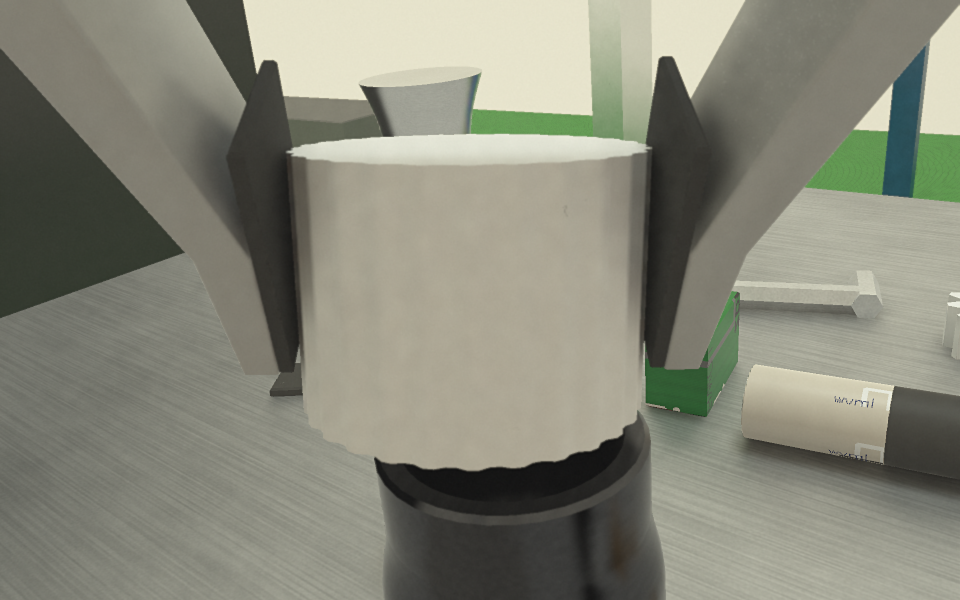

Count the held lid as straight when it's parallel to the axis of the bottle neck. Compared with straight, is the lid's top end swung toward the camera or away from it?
The top end is swung away from the camera.

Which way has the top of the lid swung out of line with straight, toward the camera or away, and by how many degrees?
Away from the camera, 7.4°

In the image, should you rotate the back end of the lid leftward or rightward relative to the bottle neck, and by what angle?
Leftward, 4.8°

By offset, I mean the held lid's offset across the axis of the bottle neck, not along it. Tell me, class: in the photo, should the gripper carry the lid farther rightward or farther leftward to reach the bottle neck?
It should carry it farther rightward.
